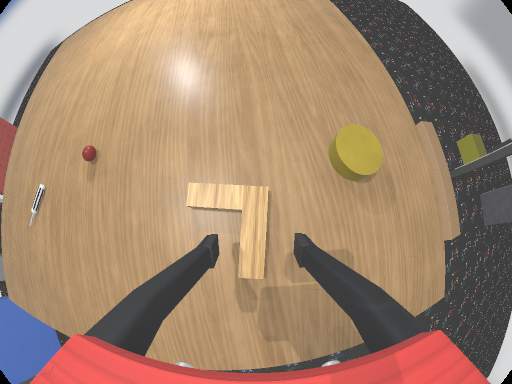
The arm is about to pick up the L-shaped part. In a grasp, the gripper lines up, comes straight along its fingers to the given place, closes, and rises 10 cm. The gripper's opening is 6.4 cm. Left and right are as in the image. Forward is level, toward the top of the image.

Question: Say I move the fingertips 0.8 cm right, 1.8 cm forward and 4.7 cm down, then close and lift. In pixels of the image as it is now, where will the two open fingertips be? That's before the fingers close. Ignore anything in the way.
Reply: [234, 225] and [292, 225]

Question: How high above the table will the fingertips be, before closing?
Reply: 1.3 cm

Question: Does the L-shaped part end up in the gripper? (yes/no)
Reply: yes

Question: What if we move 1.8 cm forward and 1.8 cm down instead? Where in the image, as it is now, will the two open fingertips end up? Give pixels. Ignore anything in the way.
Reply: [222, 224] and [290, 223]

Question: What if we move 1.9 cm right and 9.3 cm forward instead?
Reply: [242, 142] and [309, 142]

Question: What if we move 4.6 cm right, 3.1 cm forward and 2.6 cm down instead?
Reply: [270, 211] and [331, 210]

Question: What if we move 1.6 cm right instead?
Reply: [237, 244] and [311, 242]
